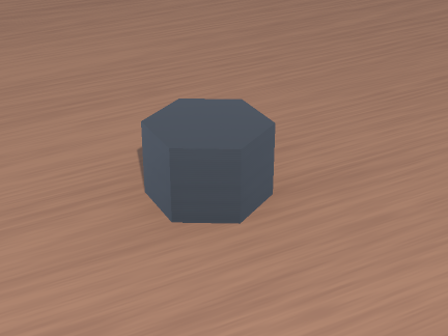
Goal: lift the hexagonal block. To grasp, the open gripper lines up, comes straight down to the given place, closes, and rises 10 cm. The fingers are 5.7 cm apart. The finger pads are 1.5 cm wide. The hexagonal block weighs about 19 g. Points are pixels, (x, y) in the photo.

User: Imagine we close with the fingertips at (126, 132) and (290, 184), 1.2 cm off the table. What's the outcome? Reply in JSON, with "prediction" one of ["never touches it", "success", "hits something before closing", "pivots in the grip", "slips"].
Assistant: {"prediction": "success"}
